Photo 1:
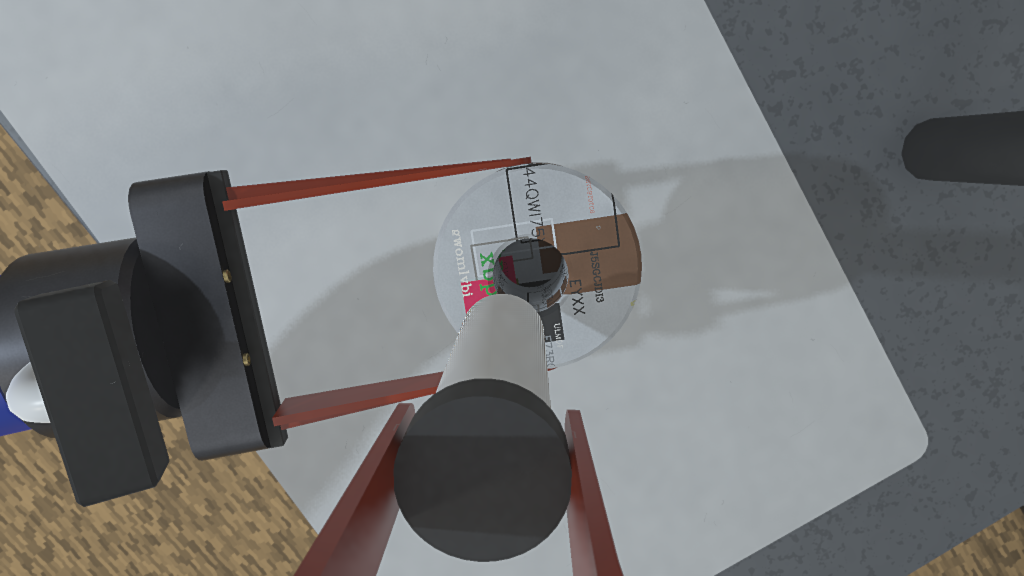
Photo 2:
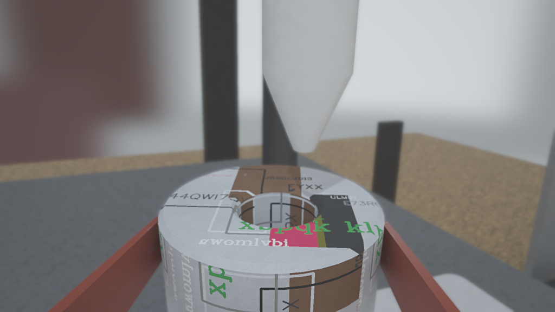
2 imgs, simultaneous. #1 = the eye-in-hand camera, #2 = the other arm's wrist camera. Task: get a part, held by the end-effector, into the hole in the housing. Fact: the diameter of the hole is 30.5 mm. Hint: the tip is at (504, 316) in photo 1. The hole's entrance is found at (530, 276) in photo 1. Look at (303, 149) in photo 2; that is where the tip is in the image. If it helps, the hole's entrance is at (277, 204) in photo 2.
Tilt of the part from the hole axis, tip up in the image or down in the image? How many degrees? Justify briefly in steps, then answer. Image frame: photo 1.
Tip at (504, 316)
50 mm back along its center line: (499, 357)
If it were straight, that would be at (499, 356)
The difference has a component of 1.2 px down in the image
At about 3.28 px/mm, that's 1.2 / 3.28 = 0.4 mm
Its rear end leans asin(0.4 / 50) = 0° that way
Answer: 0°

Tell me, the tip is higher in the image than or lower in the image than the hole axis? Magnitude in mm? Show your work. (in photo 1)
Tip at (504, 316), hole at (530, 276)
Gap along the axis ≈ 25.5 mm
Pushed straight in, it lands at (507, 301)
Its miss has a component of 25.0 px down in the image
Scale that way ≈ 2.45 px/mm
Offset = 25.0 / 2.45 = 10.2 mm
Answer: Lower, 10.2 mm

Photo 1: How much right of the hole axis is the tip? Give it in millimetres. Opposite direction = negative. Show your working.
Tip at (504, 316), hole at (530, 276)
Gap along the axis ≈ 25.5 mm
Pushed straight in, it lands at (507, 301)
Its miss has a component of 23.4 px left
Scale that way ≈ 2.49 px/mm
Offset = 23.4 / 2.49 = 9.4 mm
Answer: -9.4
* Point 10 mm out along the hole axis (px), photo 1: (530, 281)
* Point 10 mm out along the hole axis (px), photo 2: (277, 180)
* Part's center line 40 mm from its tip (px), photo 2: (309, 17)
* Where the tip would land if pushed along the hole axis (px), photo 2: (301, 219)
